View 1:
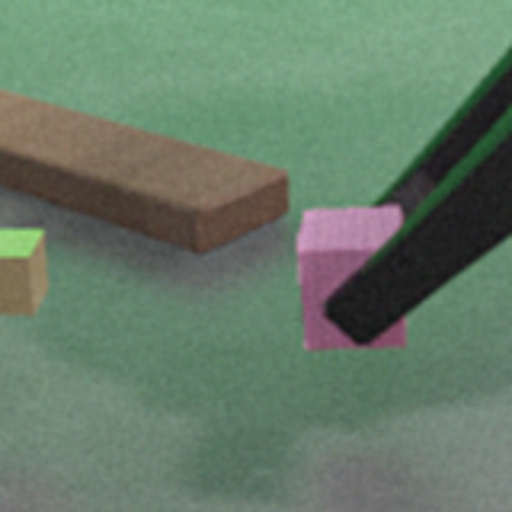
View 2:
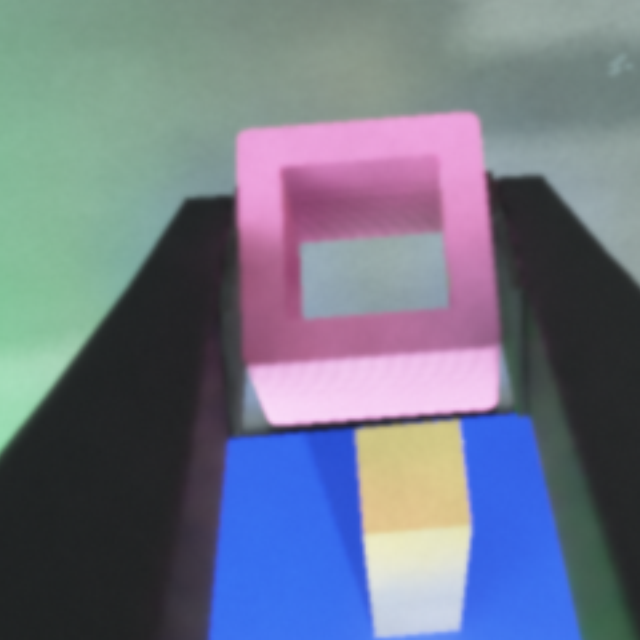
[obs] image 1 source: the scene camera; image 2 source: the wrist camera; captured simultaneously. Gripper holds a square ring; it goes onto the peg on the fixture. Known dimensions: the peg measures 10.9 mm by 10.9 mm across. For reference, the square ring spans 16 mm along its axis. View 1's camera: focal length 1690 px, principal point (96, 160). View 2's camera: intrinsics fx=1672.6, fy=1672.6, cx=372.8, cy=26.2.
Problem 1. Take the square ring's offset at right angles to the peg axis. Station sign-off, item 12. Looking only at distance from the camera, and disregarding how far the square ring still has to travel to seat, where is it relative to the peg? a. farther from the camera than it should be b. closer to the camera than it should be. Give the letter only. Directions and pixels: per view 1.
a
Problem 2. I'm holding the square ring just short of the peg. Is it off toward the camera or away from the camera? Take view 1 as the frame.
It's off away from the camera.
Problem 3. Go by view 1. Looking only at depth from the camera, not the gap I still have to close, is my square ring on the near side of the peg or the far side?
It's on the far side.
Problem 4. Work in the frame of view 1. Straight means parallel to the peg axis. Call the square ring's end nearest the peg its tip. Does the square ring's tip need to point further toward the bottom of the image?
No
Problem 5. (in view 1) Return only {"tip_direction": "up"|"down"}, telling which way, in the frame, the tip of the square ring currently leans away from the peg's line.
{"tip_direction": "down"}
